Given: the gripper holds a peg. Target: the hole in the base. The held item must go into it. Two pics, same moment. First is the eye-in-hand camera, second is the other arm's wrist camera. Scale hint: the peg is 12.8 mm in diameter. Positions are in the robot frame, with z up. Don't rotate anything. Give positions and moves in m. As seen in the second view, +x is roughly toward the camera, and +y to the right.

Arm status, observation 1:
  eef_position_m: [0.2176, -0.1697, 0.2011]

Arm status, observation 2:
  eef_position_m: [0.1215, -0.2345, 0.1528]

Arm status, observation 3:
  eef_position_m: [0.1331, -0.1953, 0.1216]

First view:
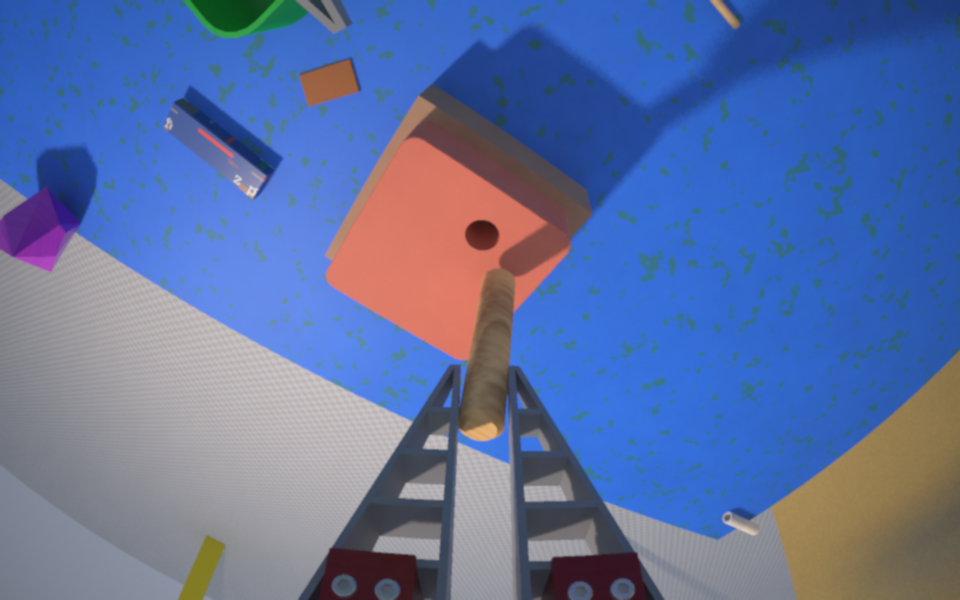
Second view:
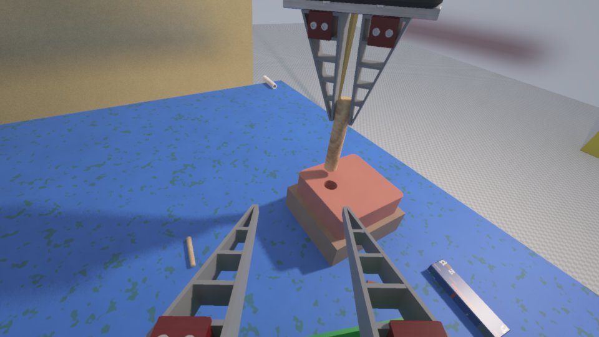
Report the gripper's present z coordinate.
0.1216 m
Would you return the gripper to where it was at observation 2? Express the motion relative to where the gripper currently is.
[-0.0116, -0.0392, 0.0312]
